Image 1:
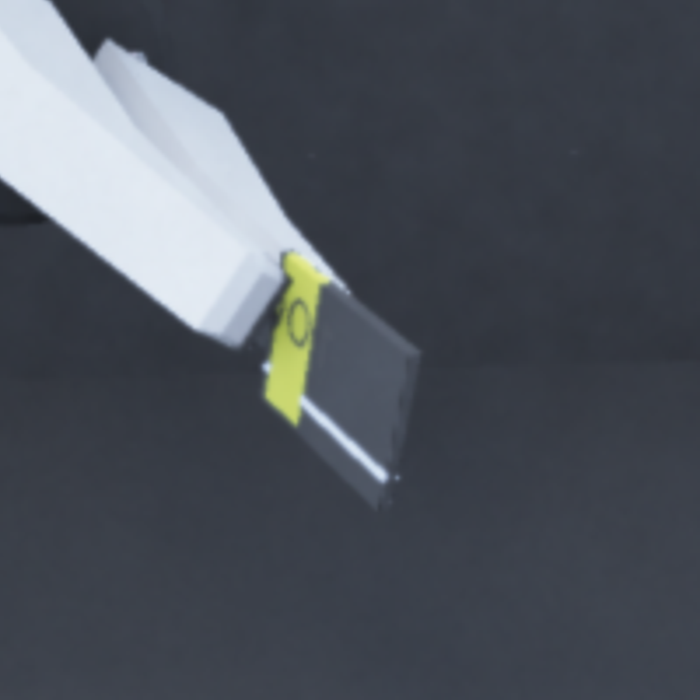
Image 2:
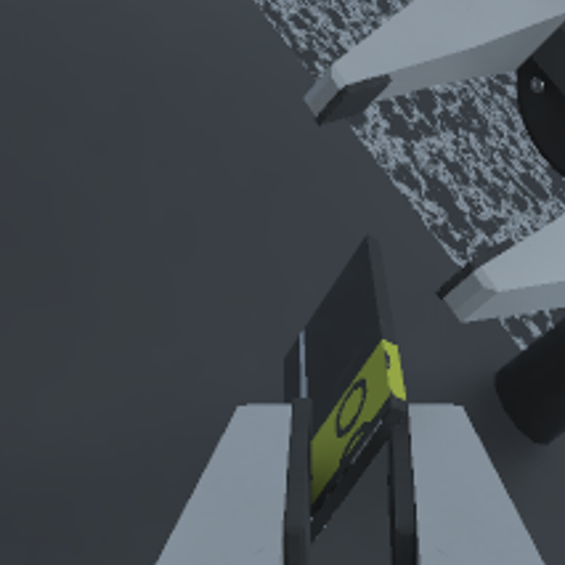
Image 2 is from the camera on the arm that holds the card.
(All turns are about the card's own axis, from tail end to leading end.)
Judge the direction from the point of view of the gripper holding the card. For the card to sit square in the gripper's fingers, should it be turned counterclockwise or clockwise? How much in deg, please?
30° counterclockwise
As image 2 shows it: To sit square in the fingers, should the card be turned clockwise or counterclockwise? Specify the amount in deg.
30° counterclockwise
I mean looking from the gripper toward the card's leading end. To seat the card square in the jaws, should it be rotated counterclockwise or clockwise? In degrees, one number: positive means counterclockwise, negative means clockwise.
30
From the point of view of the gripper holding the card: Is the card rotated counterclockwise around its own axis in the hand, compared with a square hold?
No
